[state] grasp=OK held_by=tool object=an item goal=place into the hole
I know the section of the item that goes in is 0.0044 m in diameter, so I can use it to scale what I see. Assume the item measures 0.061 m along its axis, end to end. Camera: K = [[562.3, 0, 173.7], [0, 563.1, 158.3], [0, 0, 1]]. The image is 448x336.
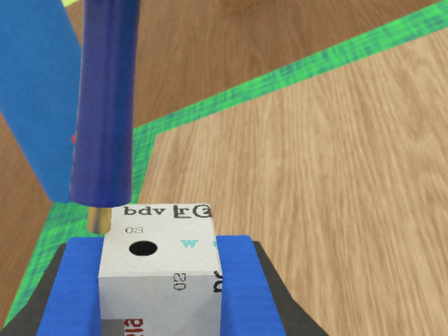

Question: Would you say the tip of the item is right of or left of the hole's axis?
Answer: Left

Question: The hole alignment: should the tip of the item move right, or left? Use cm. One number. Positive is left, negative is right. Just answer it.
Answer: -0.8

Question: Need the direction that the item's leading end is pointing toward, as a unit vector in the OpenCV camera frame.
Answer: [-0.09, 0.97, 0.25]

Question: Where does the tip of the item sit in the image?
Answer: (98, 229)

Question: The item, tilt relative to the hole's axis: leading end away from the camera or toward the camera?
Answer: Toward

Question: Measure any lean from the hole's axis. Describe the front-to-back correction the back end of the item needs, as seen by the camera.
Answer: Leaning toward the camera

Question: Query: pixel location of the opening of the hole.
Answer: (143, 248)

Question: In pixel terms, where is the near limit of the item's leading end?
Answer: (98, 234)

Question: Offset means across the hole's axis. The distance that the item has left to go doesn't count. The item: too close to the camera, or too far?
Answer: Too far

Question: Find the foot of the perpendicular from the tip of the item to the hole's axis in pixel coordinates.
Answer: (143, 245)

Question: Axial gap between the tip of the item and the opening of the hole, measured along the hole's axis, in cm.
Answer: 0.1 cm

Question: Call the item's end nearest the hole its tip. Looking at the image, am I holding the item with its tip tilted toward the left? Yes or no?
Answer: Yes

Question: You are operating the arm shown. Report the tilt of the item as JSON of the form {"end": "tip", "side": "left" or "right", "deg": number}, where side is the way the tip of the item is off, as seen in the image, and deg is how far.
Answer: {"end": "tip", "side": "left", "deg": 6}
